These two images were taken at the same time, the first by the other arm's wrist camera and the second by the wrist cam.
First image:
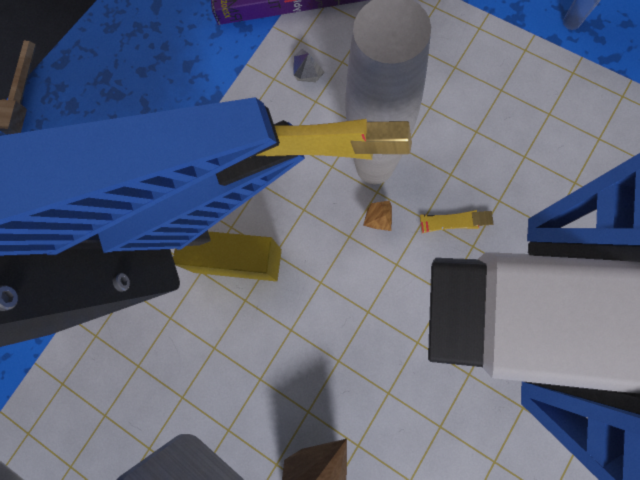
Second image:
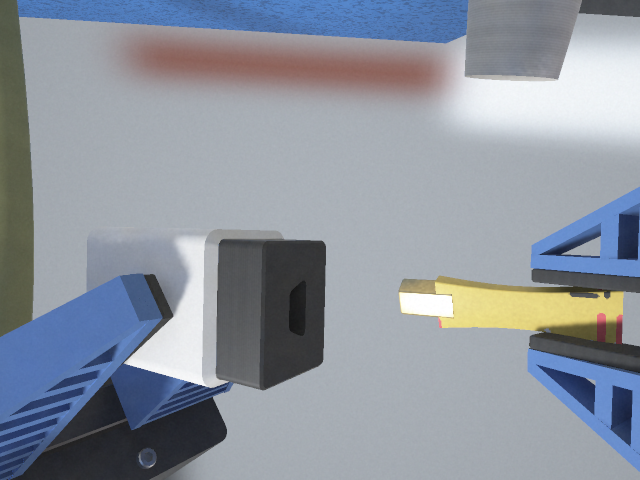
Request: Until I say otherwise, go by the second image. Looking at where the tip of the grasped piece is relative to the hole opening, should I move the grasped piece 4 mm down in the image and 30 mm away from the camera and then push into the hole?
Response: No. That move goes the wrong way. Roll the grasped piece 18° clockwise, as seen from its rear end. Shift the grasped piece 4 mm down in the image and 30 mm towards the camera. Then push it straight in.
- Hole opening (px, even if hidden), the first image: (431, 304)
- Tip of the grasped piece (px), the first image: (409, 139)
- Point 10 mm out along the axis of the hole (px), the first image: (378, 300)
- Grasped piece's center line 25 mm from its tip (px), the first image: (285, 140)
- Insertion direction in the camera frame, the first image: [0.97, 0.04, -0.26]
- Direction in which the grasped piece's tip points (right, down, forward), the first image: [0.96, 0.06, -0.28]
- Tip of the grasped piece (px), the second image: (402, 298)
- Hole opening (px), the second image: (297, 309)
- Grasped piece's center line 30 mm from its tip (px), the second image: (567, 311)
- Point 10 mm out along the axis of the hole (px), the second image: (355, 317)
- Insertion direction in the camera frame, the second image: [-0.85, -0.03, 0.53]
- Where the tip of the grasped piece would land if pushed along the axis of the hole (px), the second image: (380, 296)
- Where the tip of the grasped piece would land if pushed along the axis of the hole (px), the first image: (436, 139)
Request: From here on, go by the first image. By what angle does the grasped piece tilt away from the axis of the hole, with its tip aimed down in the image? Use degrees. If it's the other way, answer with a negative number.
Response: 1
